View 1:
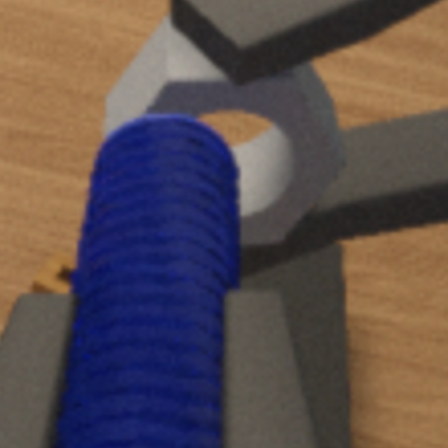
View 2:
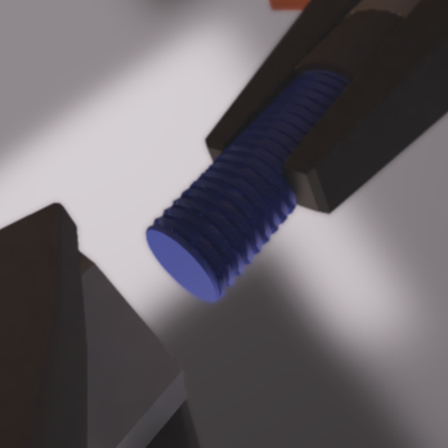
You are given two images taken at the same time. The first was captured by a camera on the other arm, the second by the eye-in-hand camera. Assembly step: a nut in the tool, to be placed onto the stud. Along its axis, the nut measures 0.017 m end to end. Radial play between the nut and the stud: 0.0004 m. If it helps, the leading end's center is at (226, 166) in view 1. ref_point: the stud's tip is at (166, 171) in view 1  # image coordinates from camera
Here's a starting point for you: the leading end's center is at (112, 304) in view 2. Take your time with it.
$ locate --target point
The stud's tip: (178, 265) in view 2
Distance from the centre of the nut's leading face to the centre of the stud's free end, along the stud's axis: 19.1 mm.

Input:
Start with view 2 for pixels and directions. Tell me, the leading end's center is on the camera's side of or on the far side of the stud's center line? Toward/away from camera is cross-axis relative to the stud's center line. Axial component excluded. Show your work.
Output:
View 2: leading end at (112, 304), stud at (178, 265)
View 1: leading end at (226, 166), stud at (166, 171)
Let g be the gap along the axis, d the offset away from view 2's camera, and s the offset to the right in view 2
s ≈ -3.7 mm
In view 2 it looks 12.9 mm out along the axis: 0.94 g + 0.34 d + 0.01 s = 12.9
In view 1 it looks 9.0 mm across the axis (right is positive): -0.76 d + 0.66 s = 9.0
Solving: g = 19.2 mm, d = -15.1 mm
Final answer: camera's side

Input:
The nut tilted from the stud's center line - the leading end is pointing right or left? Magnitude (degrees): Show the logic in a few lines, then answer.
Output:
Leading end at (112, 304)
10 mm back along its center line: (69, 348)
If it were straight, that would be at (70, 348)
The difference has a component of 0.3 px left
At about 6.59 px/mm, that's 0.3 / 6.59 = 0.0 mm
Its rear end leans asin(0.0 / 10) = 0° that way
Final answer: 0 degrees

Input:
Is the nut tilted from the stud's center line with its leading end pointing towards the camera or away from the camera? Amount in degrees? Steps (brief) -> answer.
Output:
Leading end at (112, 304)
10 mm back along its center line: (69, 348)
If it were straight, that would be at (70, 348)
The difference has a component of 0.7 px away from the camera
At about 0.77 px/mm, that's 0.7 / 0.77 = 0.9 mm
Its rear end leans asin(0.9 / 10) = 5° that way, so its leading end points towards the camera
Final answer: 5 degrees towards
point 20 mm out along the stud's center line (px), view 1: (173, 88)
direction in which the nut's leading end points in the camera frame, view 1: [0.10, 0.51, -0.85]
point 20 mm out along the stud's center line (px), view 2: (112, 336)
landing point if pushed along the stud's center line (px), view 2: (183, 230)
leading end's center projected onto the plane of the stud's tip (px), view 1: (225, 250)

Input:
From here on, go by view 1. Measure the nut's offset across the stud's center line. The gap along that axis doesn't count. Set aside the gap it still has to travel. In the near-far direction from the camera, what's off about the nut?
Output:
It's too far from the camera.

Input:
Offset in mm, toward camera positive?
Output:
-13.0 mm
